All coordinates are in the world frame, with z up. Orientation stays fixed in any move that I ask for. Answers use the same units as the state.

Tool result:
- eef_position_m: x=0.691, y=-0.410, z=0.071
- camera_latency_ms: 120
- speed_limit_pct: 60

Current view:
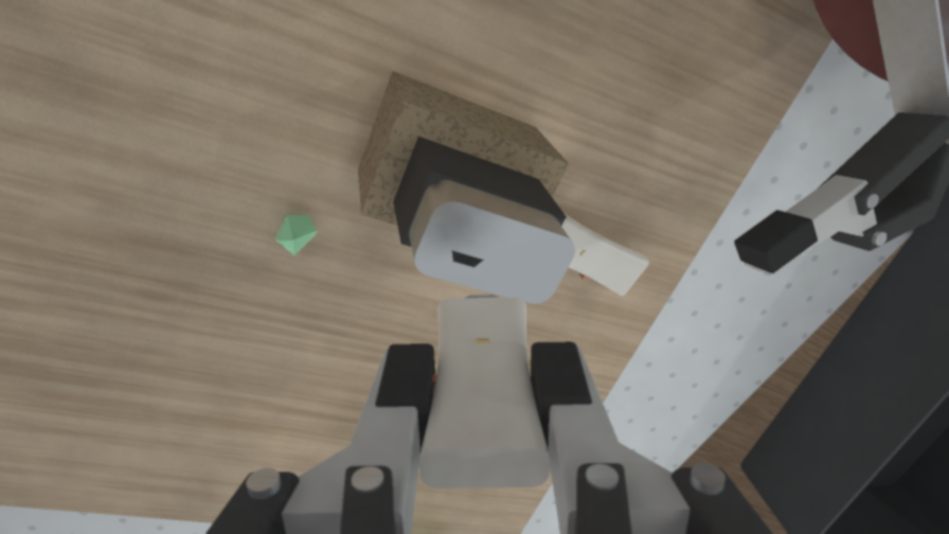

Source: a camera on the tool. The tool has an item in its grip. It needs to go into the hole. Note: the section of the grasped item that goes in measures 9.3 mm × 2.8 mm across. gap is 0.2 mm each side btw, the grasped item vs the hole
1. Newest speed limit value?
60%

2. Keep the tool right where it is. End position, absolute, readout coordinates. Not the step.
x=0.691, y=-0.410, z=0.071

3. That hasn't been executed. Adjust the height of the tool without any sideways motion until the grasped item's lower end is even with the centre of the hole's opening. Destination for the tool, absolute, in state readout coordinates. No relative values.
x=0.691, y=-0.410, z=0.055
